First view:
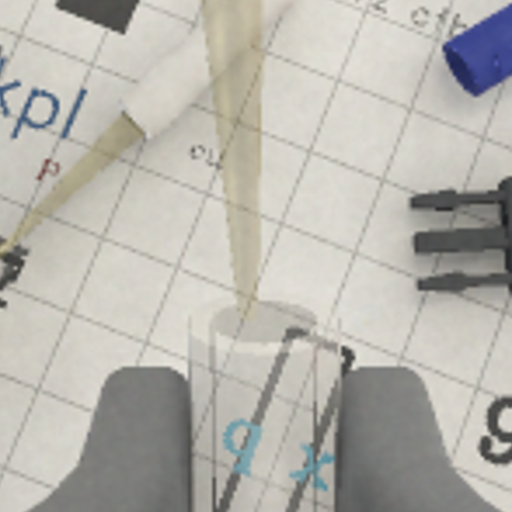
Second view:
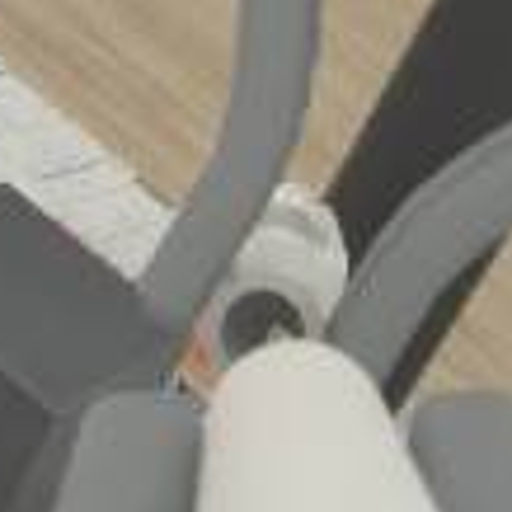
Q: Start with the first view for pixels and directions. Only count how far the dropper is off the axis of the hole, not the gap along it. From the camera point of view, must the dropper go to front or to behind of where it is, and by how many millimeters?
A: To behind, 0.7 mm
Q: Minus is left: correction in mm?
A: 1.3 mm
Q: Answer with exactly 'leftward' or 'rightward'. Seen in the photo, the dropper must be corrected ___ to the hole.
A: rightward
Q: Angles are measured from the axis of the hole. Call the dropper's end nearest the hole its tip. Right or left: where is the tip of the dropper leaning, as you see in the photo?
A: right
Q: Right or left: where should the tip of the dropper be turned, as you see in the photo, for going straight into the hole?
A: left
